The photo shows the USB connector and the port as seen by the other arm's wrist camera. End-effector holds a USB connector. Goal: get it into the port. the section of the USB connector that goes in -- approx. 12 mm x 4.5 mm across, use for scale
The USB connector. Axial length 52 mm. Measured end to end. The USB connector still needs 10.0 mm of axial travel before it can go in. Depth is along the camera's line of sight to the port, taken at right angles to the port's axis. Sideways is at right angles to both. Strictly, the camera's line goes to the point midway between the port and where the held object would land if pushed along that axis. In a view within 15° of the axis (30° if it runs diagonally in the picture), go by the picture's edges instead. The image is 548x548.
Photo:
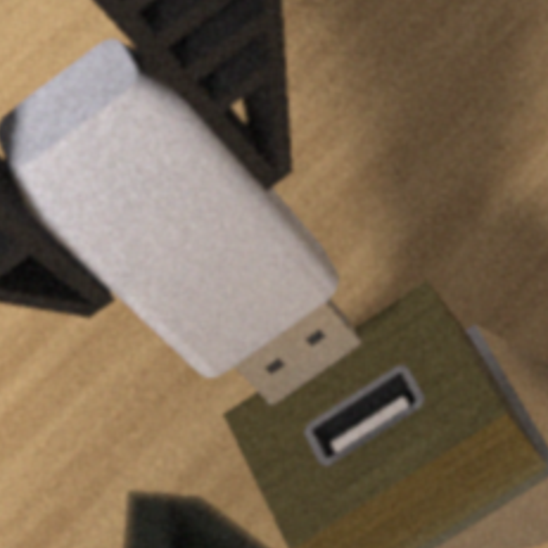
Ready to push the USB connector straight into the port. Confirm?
No. Move the USB connector 3.3 mm nearer to the camera. Then push it straight in.
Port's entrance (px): [363, 415]
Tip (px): [309, 360]
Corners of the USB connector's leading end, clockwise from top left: [256, 377], [346, 315], [363, 343], [272, 406]
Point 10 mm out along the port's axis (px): [328, 376]
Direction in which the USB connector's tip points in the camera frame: [0.45, 0.39, 0.81]
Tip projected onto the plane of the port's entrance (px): [345, 400]
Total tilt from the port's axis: 1°
